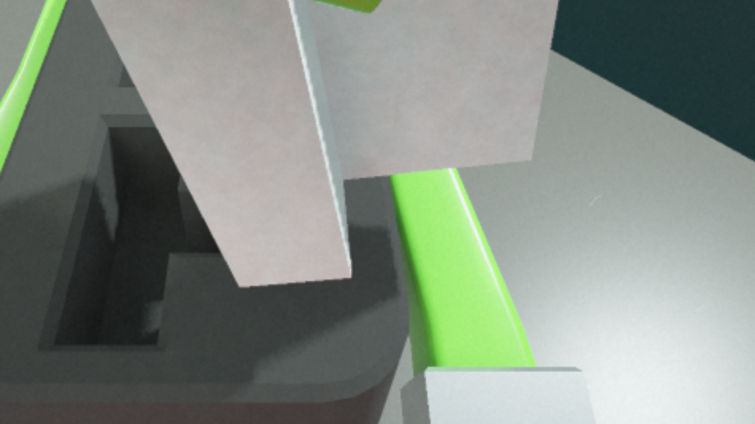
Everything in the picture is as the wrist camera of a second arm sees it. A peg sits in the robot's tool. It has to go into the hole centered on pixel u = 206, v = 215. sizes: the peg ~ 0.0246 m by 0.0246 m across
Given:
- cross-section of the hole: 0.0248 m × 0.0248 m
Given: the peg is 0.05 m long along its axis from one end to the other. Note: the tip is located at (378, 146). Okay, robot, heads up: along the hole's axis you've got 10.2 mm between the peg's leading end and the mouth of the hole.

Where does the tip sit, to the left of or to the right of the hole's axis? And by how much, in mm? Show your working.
Tip at (378, 146), hole at (206, 215)
Gap along the axis ≈ 10.2 mm
Pushed straight in, it lands at (367, 209)
Its miss has a component of 161.5 px right
Scale that way ≈ 9.93 px/mm
Offset = 161.5 / 9.93 = 16.3 mm
Answer: 16.3 mm right
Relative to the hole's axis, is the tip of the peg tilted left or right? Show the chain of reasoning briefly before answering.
Tip at (378, 146)
10 mm back along its center line: (370, 71)
If it were straight, that would be at (392, 66)
The difference has a component of 22.9 px left
At about 12.66 px/mm, that's 22.9 / 12.66 = 1.8 mm
Its tail end leans asin(1.8 / 10) = 10° that way, so its tip points right
Answer: Right
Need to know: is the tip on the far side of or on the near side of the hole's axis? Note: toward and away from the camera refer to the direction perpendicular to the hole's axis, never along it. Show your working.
Tip at (378, 146), hole at (206, 215)
Gap along the axis ≈ 10.2 mm
Pushed straight in, it lands at (367, 209)
Its miss has a component of 9.9 px to the far side
Scale that way ≈ 8.59 px/mm
Offset = 9.9 / 8.59 = 1.2 mm
Answer: Far side
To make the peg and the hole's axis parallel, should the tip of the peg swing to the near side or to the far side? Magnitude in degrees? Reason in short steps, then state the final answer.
Tip at (378, 146)
10 mm back along its center line: (370, 71)
If it were straight, that would be at (392, 66)
The difference has a component of 3.9 px to the near side
At about 8.94 px/mm, that's 3.9 / 8.94 = 0.4 mm
Its tail end leans asin(0.4 / 10) = 2° that way, so its tip points to the far side
Answer: 2° to the near side
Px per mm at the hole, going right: 9.9
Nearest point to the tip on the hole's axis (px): (197, 152)
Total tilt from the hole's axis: 11°
